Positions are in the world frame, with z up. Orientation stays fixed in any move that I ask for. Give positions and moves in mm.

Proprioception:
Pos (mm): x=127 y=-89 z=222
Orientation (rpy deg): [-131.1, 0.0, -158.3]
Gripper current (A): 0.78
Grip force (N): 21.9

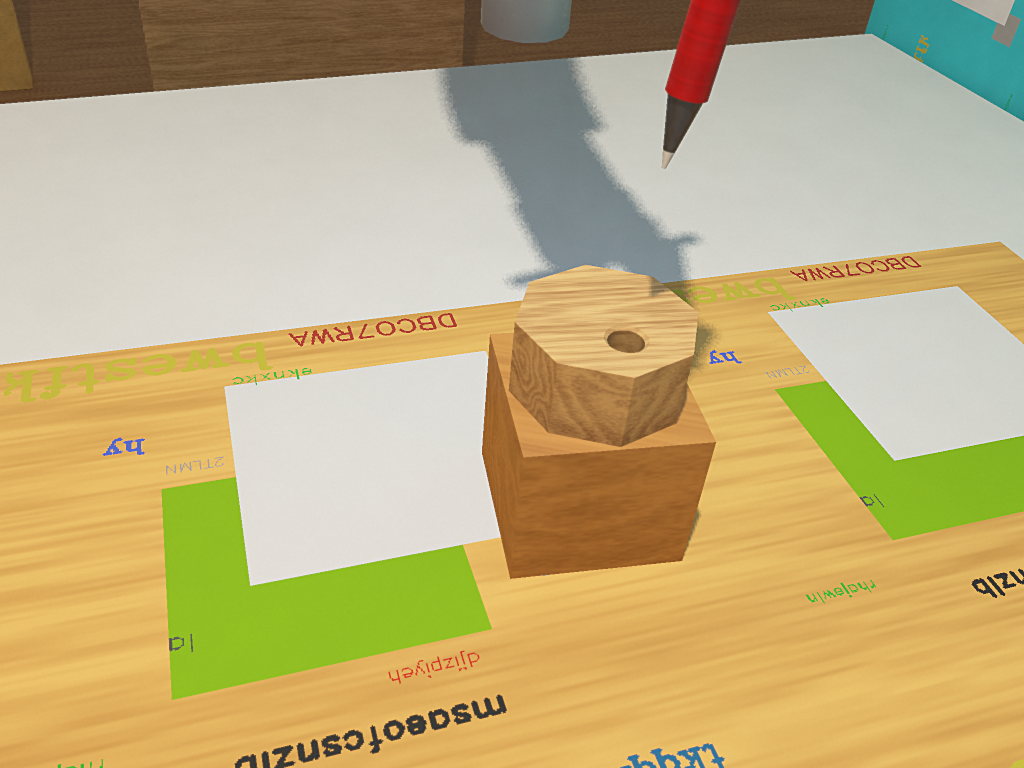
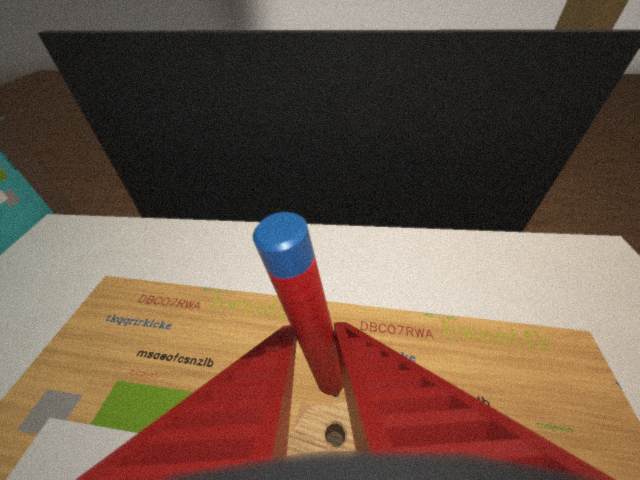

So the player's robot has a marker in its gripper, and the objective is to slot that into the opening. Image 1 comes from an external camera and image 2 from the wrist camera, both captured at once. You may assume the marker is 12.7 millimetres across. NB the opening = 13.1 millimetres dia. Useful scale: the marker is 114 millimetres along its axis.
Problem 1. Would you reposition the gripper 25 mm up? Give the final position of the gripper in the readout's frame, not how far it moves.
x=127 y=-89 z=247
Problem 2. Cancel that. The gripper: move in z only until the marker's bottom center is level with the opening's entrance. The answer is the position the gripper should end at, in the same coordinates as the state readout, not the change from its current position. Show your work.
Now at x=127 y=-89 z=222
Move by x=0 y=0 z=-65
x: 127 + 0 = 127
y: -89 + 0 = -89
z: 222 - 65 = 157
=> x=127 y=-89 z=157
